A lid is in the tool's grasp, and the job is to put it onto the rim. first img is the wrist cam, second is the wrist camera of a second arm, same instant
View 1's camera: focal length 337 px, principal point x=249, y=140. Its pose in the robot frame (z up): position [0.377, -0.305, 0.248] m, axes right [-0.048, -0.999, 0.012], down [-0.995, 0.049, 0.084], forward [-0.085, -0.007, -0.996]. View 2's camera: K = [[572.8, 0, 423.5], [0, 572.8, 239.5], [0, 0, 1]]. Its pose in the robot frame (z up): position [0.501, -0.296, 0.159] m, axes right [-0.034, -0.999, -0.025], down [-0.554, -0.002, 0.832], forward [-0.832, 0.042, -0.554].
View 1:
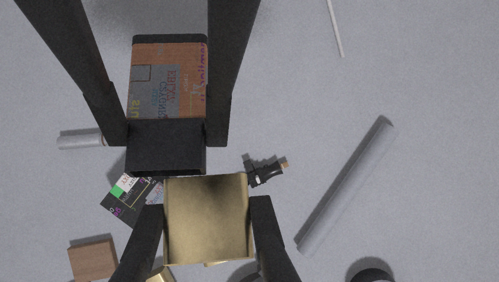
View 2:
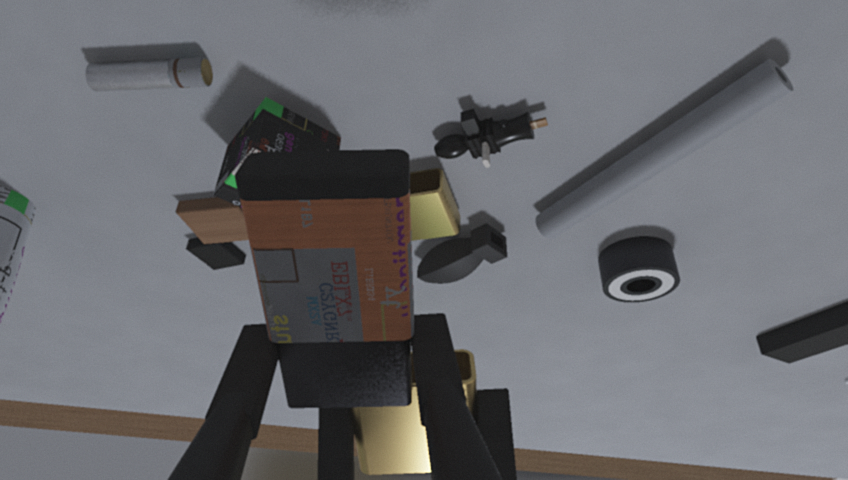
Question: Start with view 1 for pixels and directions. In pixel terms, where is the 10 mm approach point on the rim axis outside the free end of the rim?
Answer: x=165, y=197
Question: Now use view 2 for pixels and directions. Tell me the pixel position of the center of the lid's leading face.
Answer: x=410, y=368
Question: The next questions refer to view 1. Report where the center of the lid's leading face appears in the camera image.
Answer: x=206, y=179
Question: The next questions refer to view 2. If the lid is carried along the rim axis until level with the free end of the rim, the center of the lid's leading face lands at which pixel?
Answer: x=410, y=365
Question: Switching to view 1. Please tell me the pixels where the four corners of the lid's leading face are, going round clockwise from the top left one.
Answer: x=161, y=178, x=247, y=171, x=246, y=181, x=168, y=187
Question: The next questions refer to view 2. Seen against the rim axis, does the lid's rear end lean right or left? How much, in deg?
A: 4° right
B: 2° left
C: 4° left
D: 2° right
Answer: D
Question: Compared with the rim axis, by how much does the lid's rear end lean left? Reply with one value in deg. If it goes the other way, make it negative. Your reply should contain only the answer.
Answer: -2
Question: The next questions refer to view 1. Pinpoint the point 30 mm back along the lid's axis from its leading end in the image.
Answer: x=209, y=250
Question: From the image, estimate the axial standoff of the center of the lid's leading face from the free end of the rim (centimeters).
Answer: 0.10 cm
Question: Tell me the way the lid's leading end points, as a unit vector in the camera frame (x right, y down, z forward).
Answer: [-0.09, -0.92, 0.37]
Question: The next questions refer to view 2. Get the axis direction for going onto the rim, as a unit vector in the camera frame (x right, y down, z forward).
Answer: [-0.02, -0.86, -0.51]
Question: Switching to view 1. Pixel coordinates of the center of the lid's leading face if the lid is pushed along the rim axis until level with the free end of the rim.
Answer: x=206, y=177
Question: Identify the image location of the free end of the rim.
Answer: x=166, y=173
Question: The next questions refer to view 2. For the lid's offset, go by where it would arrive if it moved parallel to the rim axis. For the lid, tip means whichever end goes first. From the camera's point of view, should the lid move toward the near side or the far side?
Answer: Toward the near side.
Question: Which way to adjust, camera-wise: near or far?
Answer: Near.
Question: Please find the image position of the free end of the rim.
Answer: x=351, y=391
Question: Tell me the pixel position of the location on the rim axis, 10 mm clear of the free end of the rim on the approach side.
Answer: x=354, y=418
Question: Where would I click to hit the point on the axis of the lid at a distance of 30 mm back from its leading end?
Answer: x=417, y=442
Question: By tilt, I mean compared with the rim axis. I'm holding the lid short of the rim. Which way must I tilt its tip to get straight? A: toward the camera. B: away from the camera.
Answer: A
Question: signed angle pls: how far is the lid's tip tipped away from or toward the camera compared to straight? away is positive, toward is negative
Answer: +2°
